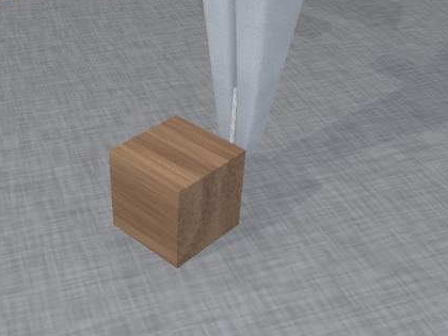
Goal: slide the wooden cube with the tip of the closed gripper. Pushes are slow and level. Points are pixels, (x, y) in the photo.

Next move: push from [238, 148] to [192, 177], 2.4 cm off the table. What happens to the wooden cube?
It slides along with almost no turn.
